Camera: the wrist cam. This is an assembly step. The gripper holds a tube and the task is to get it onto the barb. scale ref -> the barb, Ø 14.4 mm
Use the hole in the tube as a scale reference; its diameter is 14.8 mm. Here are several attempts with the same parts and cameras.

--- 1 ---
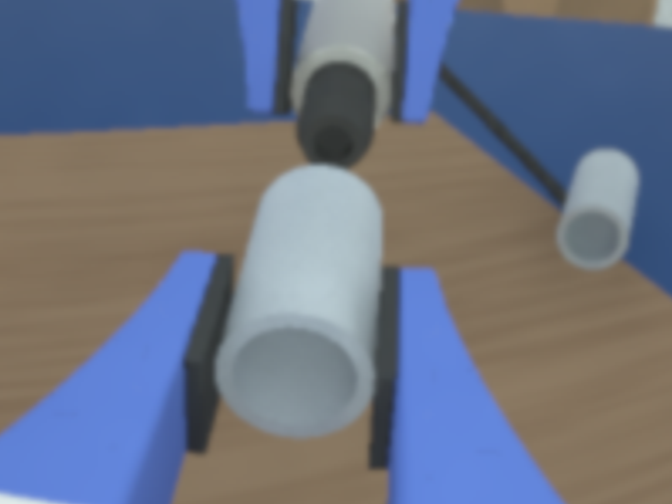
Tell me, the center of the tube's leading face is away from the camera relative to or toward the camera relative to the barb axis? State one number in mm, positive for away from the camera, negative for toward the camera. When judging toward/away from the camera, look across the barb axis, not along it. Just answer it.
0.0
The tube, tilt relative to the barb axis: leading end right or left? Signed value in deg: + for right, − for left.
0
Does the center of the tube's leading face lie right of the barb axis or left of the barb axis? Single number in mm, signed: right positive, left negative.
0.0
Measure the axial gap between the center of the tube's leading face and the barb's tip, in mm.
28.0

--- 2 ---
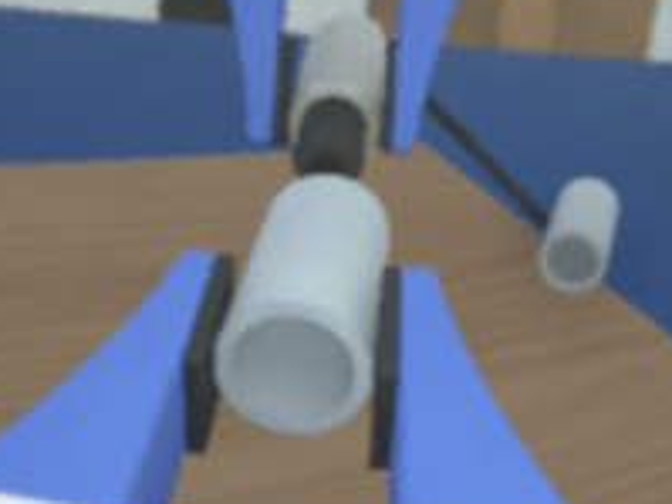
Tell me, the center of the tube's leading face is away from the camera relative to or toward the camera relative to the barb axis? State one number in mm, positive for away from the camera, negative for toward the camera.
-9.2
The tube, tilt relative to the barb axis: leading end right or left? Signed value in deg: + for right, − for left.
2
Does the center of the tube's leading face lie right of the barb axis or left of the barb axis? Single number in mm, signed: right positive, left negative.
1.9
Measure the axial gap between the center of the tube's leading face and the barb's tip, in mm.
41.7

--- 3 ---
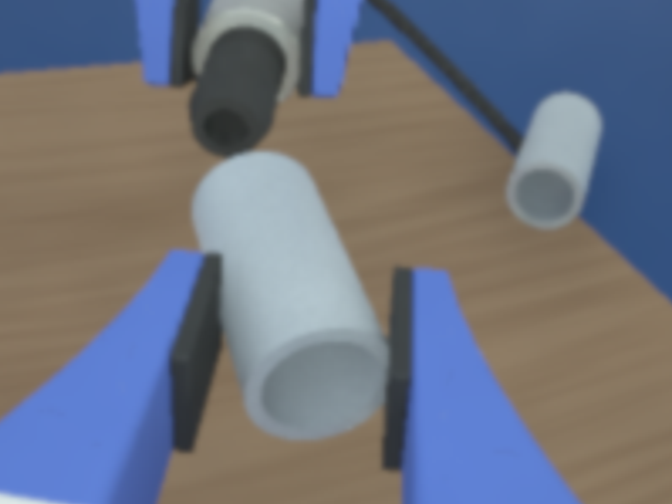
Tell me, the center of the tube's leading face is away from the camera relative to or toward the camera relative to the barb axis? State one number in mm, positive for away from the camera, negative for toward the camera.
3.4
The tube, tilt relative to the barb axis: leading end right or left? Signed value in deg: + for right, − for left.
-19
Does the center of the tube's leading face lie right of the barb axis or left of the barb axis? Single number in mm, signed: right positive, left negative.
7.3
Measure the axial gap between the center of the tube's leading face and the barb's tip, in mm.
13.2
